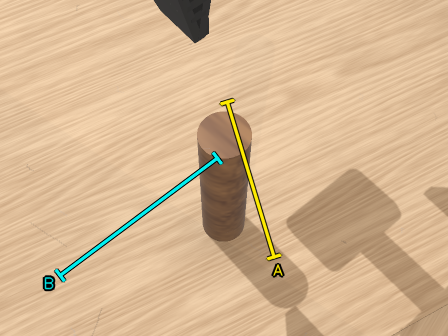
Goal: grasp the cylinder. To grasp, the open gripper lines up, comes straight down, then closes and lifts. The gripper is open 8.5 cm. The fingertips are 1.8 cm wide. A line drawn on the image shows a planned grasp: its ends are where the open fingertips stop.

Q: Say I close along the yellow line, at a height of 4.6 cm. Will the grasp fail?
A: No
